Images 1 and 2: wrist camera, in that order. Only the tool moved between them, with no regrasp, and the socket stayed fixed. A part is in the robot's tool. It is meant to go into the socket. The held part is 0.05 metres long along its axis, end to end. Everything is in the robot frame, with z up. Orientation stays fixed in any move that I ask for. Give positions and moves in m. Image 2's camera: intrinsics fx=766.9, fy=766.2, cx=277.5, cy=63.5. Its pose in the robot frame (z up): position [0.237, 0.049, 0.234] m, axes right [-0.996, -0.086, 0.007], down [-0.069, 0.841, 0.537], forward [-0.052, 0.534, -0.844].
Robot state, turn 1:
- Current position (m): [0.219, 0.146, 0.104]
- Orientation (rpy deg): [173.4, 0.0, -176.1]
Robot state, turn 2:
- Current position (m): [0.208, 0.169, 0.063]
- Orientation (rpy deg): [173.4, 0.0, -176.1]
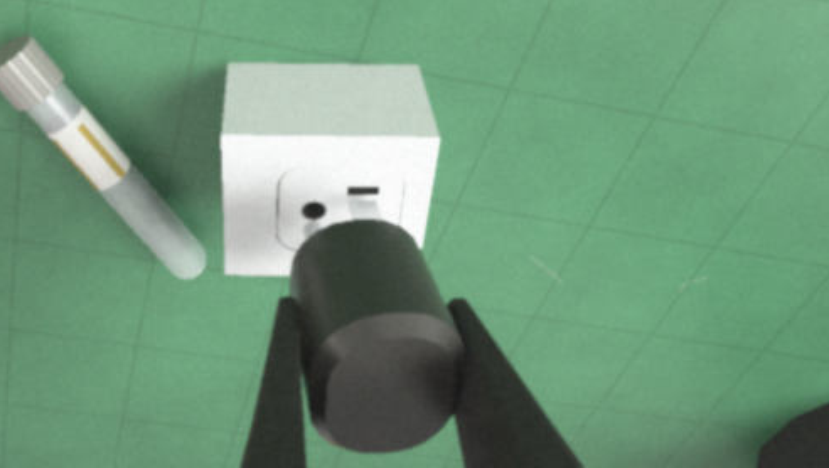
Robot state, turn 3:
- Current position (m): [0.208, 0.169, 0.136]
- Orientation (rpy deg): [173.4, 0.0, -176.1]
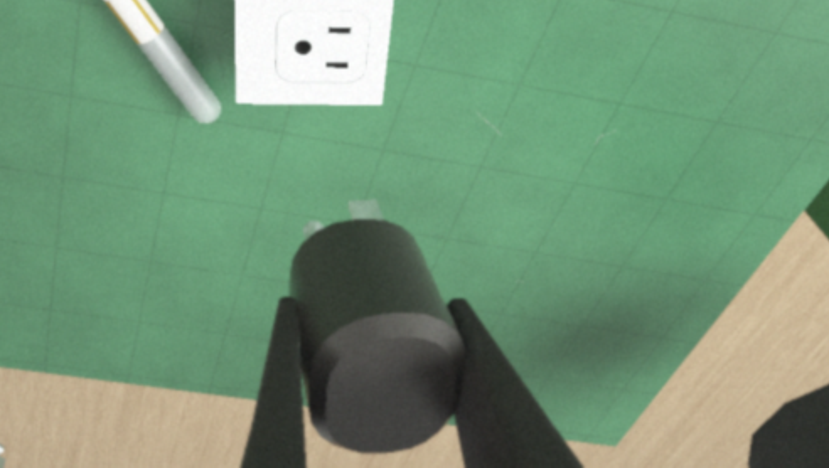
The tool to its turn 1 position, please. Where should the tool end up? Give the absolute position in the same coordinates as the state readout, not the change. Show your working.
Now at [0.208, 0.169, 0.136]
Move by [0.011, -0.023, -0.032]
x: 0.208 + 0.011 = 0.219
y: 0.169 - 0.023 = 0.146
z: 0.136 - 0.032 = 0.104
Final answer: [0.219, 0.146, 0.104]

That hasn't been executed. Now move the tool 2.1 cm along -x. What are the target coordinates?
[0.187, 0.169, 0.136]
